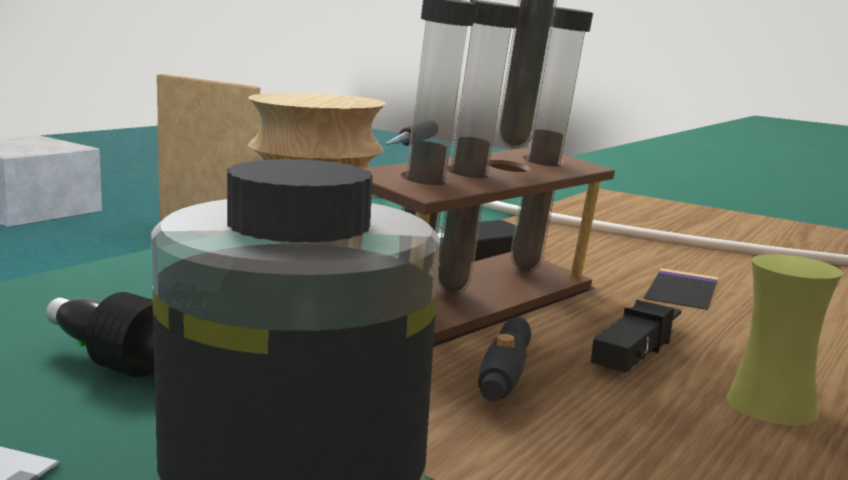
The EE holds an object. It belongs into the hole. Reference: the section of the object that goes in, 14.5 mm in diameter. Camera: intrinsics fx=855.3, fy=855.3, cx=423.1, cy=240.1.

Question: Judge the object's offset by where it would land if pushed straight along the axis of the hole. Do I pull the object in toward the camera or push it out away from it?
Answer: Push it out away from the camera, 6 mm.
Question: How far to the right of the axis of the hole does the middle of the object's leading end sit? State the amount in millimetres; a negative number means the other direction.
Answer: 0
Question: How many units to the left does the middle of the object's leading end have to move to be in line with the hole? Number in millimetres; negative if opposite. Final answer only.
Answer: 0
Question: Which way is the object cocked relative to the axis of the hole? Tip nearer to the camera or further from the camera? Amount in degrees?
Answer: 0°
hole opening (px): (508, 165)
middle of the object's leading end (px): (512, 147)
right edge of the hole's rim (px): (527, 168)
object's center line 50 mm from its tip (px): (534, 17)
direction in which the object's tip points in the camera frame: [-0.13, 0.94, 0.32]
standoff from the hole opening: 9 mm
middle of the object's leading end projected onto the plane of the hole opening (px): (508, 169)
